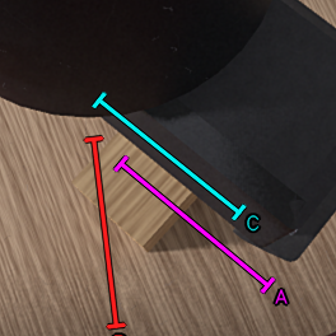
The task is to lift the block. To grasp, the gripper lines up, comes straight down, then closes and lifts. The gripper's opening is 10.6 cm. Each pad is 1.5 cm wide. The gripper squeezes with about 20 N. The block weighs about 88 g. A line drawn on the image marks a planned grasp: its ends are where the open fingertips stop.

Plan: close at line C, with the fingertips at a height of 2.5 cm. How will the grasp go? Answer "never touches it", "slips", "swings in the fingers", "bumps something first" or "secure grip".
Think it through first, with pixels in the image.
Open fingertips: (99, 100) and (238, 212)
Way in: clear.
The fingers overlap it by 2.5 cm from their tips.
Width at the pads: 5.1 cm
Once gripped, the pads press on it head-on.
Weight: about 88 g
Center of mass: (145, 182), 2.3 cm horizontally from the middle of where it's gripped
The pads can hold that.
Answer: secure grip
